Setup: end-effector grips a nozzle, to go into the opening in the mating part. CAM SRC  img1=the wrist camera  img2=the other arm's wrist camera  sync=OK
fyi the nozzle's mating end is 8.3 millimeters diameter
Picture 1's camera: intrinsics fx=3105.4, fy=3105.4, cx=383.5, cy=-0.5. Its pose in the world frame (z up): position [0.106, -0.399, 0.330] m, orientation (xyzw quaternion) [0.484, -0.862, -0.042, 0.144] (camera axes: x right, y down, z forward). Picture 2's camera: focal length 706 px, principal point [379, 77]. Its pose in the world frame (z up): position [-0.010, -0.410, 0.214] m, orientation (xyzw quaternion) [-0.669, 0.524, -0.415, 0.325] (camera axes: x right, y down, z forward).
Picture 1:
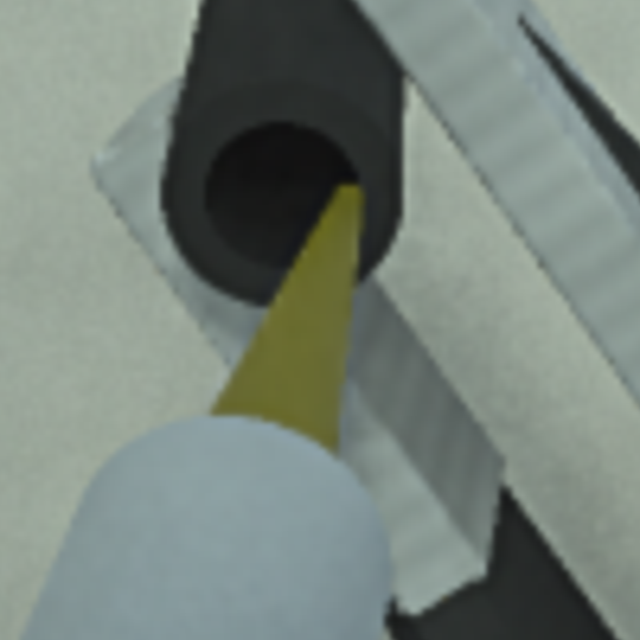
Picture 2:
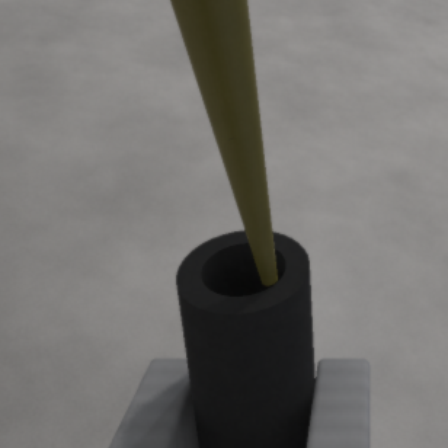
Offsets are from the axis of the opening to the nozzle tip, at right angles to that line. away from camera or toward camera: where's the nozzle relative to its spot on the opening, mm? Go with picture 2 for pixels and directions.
toward camera, 2.9 mm

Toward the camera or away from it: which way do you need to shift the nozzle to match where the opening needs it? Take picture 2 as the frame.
Away

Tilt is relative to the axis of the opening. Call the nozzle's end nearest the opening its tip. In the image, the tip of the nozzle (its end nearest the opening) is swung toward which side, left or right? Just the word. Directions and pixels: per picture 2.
right

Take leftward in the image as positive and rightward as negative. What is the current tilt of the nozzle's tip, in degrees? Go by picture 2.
-6.3°

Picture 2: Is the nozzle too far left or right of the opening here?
right

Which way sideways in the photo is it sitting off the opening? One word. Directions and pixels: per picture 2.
right

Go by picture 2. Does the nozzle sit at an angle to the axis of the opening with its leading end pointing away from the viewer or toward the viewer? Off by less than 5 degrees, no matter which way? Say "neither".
neither

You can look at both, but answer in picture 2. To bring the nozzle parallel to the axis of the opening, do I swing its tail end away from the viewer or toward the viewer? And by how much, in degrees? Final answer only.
2.7 degrees toward

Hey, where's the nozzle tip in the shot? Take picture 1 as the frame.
[349, 198]

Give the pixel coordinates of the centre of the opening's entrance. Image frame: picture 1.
[282, 195]

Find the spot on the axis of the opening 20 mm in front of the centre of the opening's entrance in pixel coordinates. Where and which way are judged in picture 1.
[267, 328]

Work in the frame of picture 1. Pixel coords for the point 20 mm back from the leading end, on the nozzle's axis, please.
[300, 348]

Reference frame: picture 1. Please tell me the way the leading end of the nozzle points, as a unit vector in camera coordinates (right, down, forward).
[0.12, -0.33, 0.94]

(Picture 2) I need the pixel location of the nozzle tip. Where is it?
[269, 280]

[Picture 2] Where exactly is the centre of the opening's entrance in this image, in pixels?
[243, 268]

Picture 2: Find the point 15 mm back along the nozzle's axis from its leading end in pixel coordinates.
[242, 154]

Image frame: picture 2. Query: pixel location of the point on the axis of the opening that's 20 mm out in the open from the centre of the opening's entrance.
[228, 100]

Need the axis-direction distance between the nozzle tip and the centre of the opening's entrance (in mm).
0.2

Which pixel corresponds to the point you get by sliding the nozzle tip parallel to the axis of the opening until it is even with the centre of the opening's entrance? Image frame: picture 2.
[270, 282]

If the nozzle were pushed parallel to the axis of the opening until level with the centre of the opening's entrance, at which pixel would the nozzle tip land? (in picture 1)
[349, 196]
